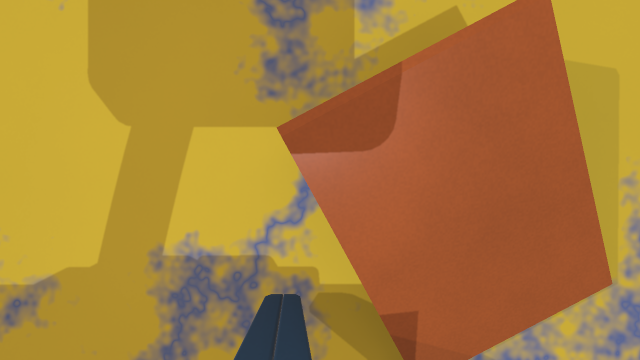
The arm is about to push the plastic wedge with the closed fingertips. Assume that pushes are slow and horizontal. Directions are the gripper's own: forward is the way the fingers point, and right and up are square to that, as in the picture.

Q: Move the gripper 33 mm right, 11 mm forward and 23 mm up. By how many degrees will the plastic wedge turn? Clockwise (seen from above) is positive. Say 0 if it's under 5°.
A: 0
